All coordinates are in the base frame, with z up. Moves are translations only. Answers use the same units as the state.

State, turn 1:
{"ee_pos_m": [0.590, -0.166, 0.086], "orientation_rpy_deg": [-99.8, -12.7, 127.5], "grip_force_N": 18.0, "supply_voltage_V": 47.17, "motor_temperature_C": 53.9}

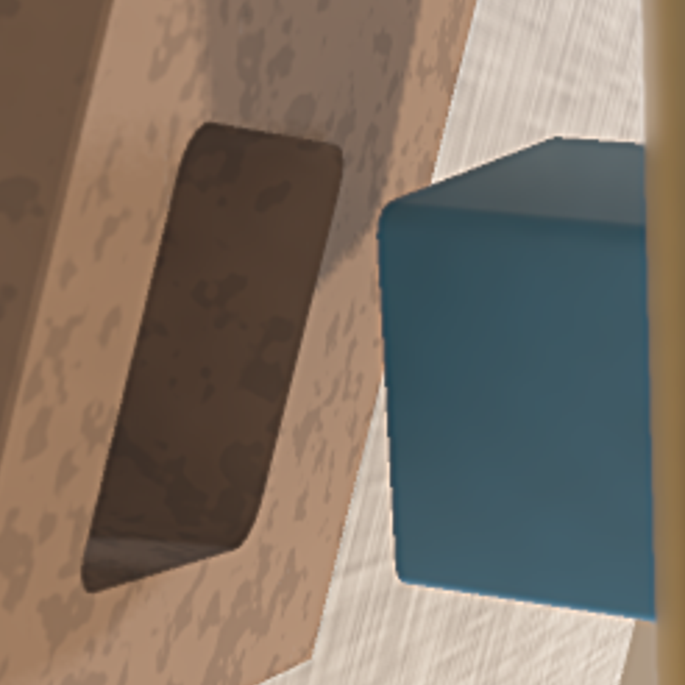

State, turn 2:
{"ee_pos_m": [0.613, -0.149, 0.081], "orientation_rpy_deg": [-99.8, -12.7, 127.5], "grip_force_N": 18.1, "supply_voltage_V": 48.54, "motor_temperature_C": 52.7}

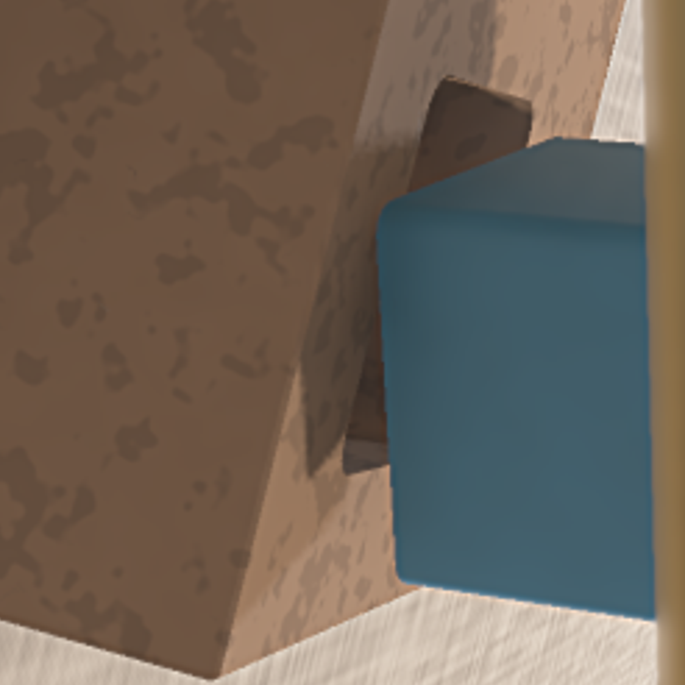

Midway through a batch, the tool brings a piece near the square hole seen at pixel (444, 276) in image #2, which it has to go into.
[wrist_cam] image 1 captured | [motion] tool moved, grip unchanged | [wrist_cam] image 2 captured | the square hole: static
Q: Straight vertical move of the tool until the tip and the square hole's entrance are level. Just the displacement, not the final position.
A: [0.000, 0.000, -0.007]
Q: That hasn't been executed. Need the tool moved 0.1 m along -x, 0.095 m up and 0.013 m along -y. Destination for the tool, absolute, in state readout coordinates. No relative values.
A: [0.513, -0.162, 0.176]
